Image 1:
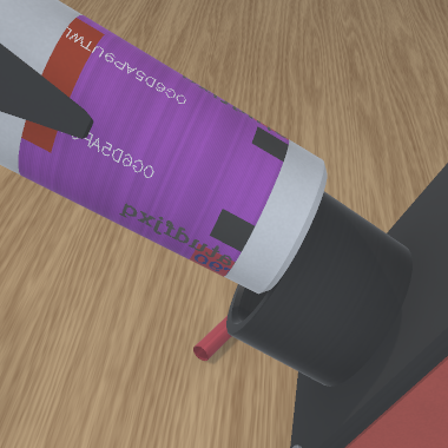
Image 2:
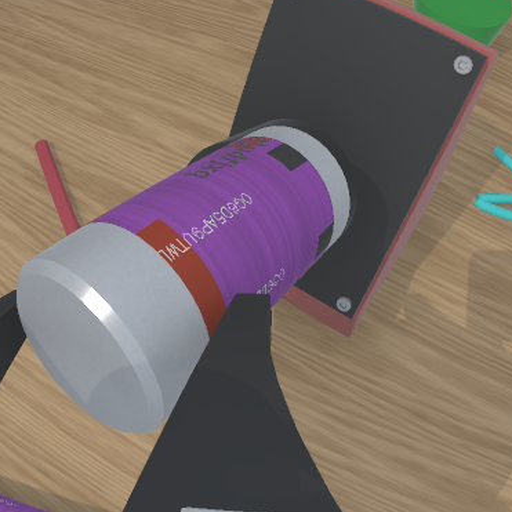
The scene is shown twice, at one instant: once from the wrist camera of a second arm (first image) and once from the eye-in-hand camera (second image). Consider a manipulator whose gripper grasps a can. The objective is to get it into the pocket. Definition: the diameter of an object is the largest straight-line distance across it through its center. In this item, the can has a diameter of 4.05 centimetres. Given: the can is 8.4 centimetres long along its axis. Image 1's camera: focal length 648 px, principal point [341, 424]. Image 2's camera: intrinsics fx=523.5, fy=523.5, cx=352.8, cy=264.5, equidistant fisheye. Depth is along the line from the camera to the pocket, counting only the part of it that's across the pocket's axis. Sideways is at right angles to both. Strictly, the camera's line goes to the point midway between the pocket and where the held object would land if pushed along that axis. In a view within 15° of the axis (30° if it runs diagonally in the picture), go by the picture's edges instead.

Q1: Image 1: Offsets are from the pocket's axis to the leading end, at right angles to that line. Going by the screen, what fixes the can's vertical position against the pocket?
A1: Bring it lower
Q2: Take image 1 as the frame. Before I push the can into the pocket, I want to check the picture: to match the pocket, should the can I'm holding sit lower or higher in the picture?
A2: lower
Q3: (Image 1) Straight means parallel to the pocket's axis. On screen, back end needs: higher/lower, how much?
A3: Higher, 3°
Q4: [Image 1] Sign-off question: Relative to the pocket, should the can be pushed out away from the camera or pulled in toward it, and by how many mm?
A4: Out away from the camera, 21 mm
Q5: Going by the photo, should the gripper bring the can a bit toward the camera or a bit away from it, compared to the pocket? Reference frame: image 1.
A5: A bit away from the camera, 21 mm.
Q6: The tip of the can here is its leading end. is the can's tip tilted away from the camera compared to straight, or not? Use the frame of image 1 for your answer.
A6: no
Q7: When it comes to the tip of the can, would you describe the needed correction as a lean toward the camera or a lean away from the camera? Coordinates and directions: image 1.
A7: Away
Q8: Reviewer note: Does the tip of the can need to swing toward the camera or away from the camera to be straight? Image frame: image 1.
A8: The tip needs to swing 3° away from the camera.
